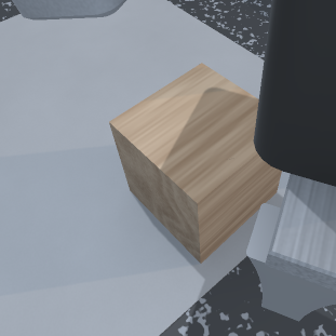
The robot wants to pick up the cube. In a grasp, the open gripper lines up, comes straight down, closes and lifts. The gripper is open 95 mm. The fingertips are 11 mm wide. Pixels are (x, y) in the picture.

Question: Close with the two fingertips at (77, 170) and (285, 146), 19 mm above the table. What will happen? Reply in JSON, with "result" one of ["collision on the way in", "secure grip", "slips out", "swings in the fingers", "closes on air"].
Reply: {"result": "secure grip"}
